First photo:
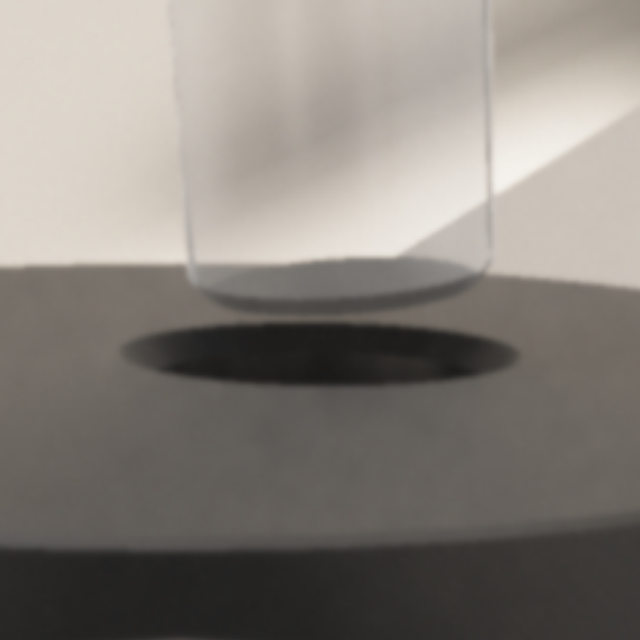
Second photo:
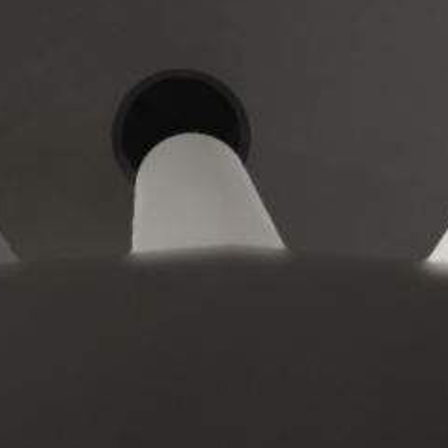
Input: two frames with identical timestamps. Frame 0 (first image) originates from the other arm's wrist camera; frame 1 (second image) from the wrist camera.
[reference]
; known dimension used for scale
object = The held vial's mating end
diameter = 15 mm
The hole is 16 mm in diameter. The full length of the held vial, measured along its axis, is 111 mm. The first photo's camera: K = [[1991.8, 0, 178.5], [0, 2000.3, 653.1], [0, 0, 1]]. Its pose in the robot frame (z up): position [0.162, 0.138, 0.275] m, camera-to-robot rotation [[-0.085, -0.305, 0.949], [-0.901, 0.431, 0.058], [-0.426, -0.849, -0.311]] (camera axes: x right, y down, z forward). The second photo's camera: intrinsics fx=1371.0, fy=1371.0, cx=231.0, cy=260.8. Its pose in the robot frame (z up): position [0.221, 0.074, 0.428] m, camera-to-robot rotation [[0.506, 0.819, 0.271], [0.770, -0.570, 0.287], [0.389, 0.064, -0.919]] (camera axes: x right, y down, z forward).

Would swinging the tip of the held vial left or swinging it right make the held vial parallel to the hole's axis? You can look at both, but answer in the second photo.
Right

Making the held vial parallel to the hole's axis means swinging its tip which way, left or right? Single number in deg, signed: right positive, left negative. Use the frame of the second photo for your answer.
2

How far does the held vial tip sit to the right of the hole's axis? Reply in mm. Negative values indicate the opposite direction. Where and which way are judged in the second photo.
1

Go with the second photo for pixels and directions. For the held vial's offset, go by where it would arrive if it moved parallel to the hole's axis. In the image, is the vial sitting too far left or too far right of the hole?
Right

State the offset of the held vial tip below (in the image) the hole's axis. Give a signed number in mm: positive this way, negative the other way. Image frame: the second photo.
6

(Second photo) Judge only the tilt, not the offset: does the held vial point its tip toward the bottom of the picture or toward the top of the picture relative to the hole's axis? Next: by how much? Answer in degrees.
Down, 6°

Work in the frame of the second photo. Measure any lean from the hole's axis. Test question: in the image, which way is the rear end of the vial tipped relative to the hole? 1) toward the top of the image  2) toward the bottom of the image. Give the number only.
1

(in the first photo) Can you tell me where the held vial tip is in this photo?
(341, 284)

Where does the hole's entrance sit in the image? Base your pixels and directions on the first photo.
(318, 351)

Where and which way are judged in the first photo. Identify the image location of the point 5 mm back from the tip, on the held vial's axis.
(336, 181)

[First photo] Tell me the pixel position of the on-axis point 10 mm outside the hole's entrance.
(323, 128)

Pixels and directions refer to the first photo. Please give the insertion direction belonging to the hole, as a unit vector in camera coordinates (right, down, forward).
[0.00, 0.95, 0.31]

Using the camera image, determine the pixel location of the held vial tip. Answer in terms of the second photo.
(191, 188)

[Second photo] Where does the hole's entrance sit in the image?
(181, 137)

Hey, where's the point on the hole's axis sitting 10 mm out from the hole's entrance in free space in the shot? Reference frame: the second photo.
(180, 154)

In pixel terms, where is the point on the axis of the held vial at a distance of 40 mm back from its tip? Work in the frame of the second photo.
(203, 245)

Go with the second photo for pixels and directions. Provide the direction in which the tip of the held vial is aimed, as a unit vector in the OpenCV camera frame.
[-0.06, -0.20, 0.98]

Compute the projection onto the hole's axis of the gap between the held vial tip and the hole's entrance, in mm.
2 mm

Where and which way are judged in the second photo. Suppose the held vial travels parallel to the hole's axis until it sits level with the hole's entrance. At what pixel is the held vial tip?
(191, 184)

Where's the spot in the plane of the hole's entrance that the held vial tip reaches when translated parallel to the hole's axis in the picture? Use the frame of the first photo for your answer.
(340, 330)
